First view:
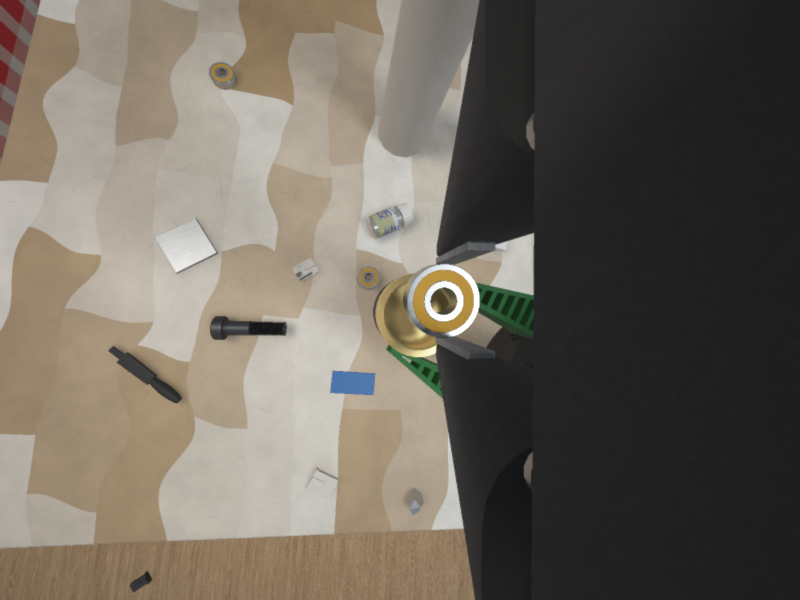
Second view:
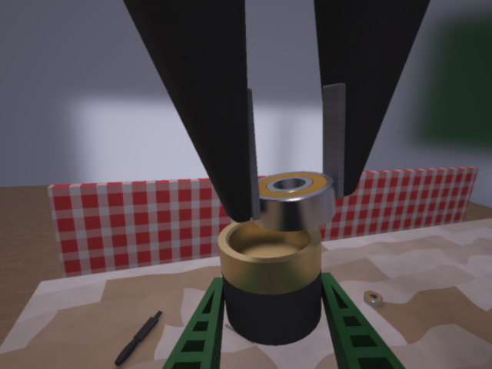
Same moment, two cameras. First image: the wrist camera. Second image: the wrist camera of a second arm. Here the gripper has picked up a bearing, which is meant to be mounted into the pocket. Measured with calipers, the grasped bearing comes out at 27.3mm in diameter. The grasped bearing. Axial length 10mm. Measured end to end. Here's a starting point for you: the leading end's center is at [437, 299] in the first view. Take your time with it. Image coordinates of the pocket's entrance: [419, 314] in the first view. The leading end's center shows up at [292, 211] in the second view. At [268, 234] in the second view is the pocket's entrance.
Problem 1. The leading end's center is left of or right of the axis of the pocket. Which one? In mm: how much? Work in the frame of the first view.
5.4 mm right
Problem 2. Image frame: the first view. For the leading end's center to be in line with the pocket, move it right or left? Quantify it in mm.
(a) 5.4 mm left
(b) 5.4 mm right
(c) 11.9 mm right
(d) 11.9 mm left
a
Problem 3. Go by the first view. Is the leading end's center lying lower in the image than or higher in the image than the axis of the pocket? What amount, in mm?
6.5 mm higher
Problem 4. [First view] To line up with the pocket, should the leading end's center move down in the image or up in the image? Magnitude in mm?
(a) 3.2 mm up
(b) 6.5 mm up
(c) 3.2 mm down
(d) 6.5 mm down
d
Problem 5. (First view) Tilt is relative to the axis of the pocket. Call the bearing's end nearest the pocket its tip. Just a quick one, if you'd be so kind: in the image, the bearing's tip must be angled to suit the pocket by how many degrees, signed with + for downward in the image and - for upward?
+5°
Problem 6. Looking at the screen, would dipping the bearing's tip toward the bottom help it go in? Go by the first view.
Yes
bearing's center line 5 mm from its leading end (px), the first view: [440, 300]
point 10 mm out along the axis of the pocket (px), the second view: [266, 207]
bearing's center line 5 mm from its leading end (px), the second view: [290, 197]
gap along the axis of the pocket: 8.8 mm
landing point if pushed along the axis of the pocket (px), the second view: [293, 235]
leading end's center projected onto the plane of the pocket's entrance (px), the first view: [431, 299]
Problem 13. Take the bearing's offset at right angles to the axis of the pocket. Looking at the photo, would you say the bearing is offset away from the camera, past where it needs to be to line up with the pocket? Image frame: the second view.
No
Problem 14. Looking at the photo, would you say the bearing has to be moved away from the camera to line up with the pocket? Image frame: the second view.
Yes
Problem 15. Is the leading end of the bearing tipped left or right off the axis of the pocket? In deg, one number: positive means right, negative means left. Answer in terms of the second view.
4
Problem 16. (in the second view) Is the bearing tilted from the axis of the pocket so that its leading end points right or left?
right
